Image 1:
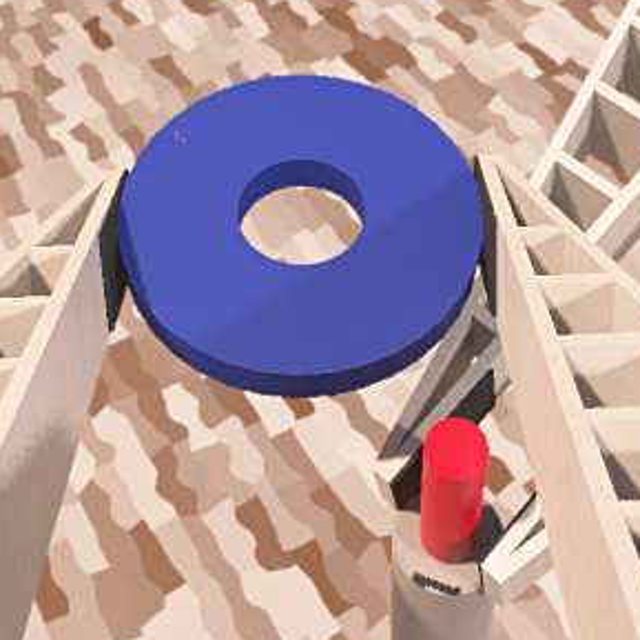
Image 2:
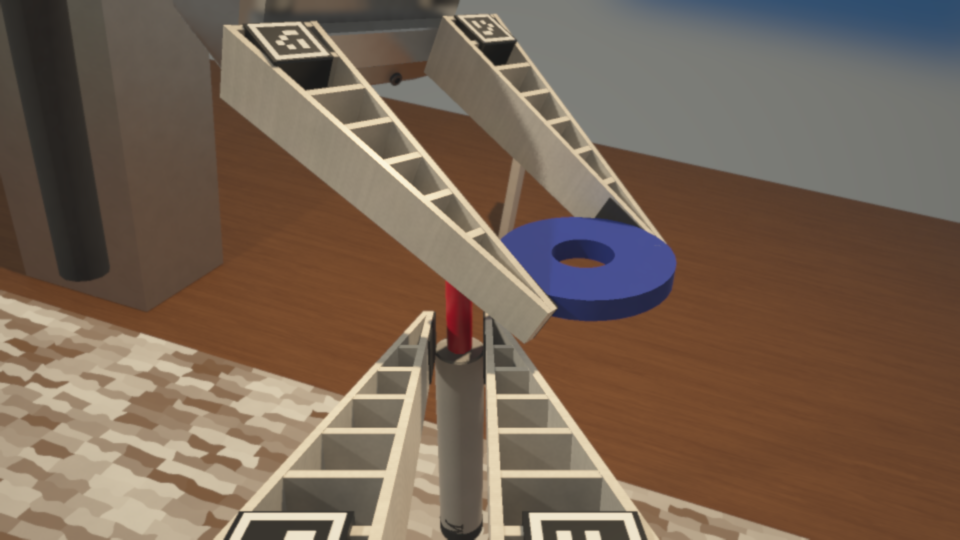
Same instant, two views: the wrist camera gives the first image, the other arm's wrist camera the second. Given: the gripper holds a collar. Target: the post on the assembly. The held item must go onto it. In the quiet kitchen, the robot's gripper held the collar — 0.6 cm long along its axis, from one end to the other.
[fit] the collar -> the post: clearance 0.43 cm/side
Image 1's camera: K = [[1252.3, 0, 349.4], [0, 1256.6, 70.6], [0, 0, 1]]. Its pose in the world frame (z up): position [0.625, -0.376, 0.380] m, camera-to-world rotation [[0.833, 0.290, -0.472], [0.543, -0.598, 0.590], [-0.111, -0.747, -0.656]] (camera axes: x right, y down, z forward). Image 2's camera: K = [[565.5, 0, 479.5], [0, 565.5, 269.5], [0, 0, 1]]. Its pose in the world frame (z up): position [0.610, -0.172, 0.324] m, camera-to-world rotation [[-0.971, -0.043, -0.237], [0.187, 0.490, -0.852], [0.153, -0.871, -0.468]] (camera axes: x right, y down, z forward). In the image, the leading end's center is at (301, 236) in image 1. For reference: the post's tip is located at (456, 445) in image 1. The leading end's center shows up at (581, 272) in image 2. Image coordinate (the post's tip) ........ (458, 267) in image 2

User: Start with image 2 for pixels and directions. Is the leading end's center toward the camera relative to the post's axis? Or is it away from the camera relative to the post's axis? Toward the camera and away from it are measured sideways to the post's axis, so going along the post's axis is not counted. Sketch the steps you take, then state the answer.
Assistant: Image 2: leading end at (581, 272), post at (458, 267)
Image 1: leading end at (301, 236), post at (456, 445)
Let g be the gap along the axis, d the offset away from image 2's camera, and s the offset to the right in image 2
s ≈ 33.5 mm
In image 2 it looks -1.6 mm out along the axis: 0.89 g + 0.45 d - 0.05 s = -1.6
In image 1 it looks 23.7 mm out along the axis: 0.43 g - 0.69 d + 0.58 s = 23.7
Solving: g = 2.4 mm, d = -4.7 mm
=> toward
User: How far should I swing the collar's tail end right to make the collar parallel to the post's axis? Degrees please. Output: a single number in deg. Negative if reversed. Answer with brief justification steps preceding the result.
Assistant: Leading end at (581, 272)
10 mm back along its center line: (583, 239)
If it were straight, that would be at (585, 238)
The difference has a component of 1.3 px left
At about 3.9 px/mm, that's 1.3 / 3.9 = 0.3 mm
Its tail end leans asin(0.3 / 10) = 2° that way, so its leading end points right
=> 2
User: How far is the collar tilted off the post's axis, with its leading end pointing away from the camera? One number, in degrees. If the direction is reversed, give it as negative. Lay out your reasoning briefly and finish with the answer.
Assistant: If it were straight, the collar would be seen about 63° from end-on
It's seen about 61° from end-on
Its tail end leans 63 - 61 = 2° toward the camera, so its leading end points away from the camera
=> 2
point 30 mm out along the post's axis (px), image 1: (468, 310)
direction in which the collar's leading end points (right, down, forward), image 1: [-0.03, 0.67, 0.74]
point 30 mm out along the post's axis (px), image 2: (457, 163)
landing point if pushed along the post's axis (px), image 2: (580, 280)
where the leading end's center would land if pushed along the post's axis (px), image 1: (302, 247)
